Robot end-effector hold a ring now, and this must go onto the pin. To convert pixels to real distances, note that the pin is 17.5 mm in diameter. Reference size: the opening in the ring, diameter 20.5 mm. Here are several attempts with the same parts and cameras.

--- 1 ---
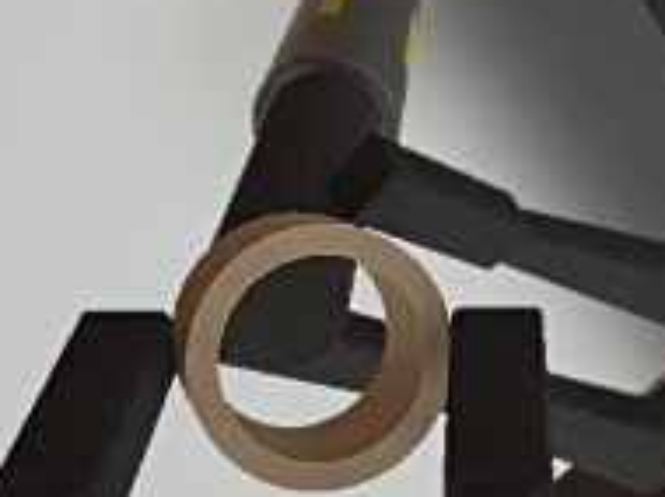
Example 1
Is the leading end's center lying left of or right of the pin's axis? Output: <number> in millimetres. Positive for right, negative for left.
+3.5
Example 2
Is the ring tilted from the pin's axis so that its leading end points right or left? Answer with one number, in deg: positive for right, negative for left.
-12
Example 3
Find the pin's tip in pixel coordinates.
x=271, y=302

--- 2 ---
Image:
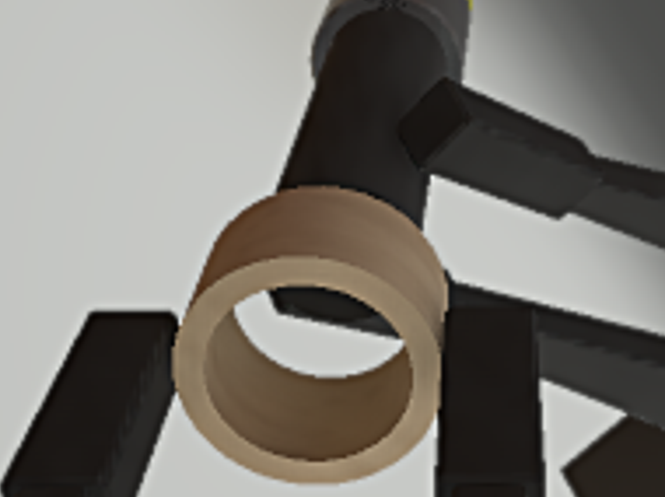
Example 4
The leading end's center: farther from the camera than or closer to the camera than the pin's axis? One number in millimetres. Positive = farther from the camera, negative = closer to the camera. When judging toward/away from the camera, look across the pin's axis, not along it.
+3.7
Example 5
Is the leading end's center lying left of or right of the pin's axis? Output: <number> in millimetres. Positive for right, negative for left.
-0.1
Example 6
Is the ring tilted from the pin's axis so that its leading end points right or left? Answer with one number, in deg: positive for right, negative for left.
-1
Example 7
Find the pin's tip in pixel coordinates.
x=337, y=254

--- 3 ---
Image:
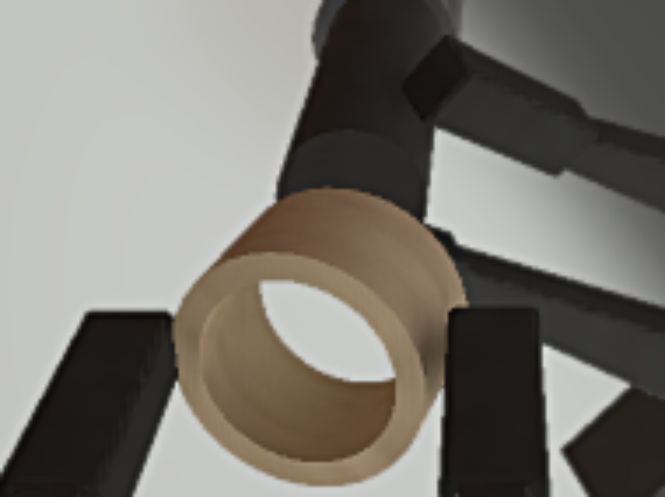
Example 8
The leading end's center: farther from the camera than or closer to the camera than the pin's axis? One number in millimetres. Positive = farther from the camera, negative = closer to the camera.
+5.5
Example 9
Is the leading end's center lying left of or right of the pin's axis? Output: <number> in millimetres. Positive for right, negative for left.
+1.9
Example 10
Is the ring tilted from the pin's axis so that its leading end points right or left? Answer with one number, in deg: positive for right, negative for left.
+14
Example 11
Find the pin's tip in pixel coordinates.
x=351, y=201
